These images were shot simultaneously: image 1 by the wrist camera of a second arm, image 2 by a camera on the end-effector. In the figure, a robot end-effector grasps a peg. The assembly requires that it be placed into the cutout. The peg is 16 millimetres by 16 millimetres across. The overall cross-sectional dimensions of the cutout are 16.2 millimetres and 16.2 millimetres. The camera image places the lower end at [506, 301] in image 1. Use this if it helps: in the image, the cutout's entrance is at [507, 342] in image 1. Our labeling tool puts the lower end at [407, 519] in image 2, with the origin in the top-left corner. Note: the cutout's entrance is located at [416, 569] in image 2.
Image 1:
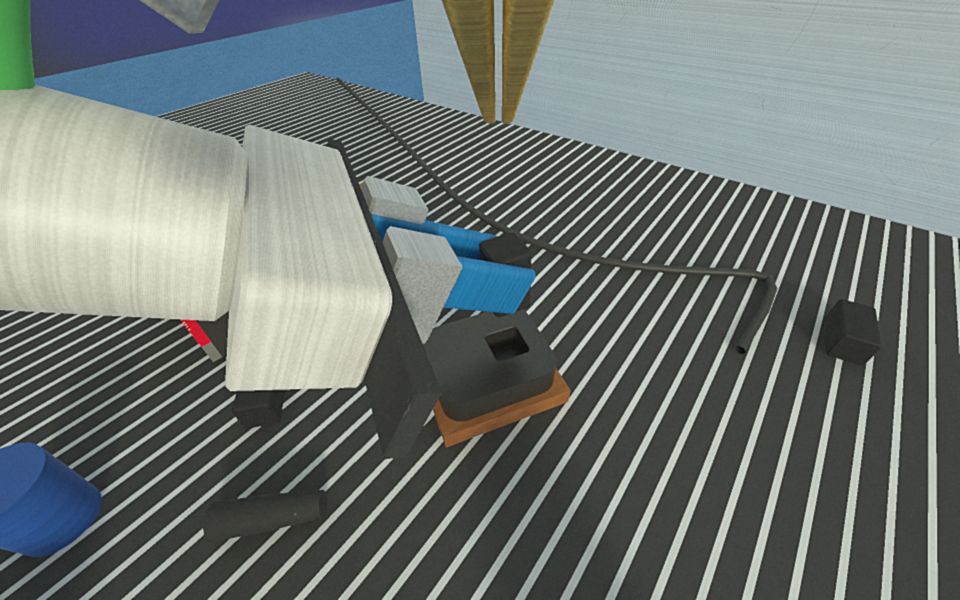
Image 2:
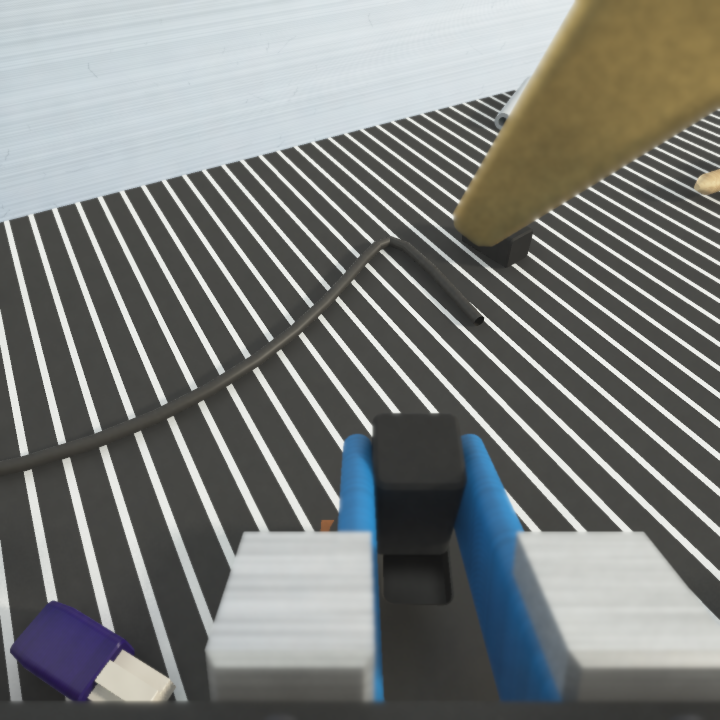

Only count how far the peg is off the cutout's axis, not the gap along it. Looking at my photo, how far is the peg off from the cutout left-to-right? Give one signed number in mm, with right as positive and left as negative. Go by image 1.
-0.7 mm
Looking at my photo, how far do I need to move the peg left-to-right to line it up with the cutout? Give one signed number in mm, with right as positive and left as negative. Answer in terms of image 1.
+0.7 mm
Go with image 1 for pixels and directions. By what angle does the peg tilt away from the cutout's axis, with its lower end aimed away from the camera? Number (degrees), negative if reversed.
1
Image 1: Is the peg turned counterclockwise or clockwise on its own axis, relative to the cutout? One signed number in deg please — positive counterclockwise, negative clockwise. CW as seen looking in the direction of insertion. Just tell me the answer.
1
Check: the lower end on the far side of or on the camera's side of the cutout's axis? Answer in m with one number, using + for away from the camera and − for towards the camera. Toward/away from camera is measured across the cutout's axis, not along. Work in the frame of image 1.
0.0034
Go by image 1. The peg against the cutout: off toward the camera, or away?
away
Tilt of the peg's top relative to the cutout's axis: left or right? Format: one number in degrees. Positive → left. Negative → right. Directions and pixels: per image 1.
2
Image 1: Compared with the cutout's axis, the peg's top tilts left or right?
left
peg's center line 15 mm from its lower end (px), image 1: [505, 274]
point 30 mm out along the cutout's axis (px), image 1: [508, 294]
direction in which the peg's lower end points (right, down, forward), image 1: [0.07, 0.71, 0.71]
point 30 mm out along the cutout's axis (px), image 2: [426, 507]
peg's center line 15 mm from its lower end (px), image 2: [412, 485]
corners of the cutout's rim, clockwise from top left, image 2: [382, 537], [446, 538], [453, 603], [383, 602]
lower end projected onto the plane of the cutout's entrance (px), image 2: [402, 565]
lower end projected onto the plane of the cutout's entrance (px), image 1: [505, 337]
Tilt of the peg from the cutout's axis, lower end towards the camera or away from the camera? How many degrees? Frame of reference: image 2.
2° away
